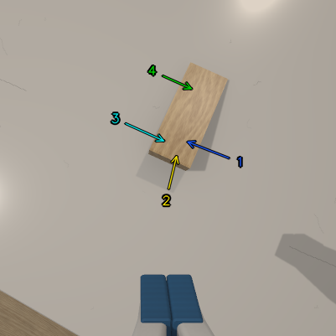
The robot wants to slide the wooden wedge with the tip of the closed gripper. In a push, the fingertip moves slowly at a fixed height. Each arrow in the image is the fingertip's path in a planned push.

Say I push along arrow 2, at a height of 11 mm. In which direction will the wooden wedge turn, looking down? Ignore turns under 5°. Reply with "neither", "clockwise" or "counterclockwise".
neither
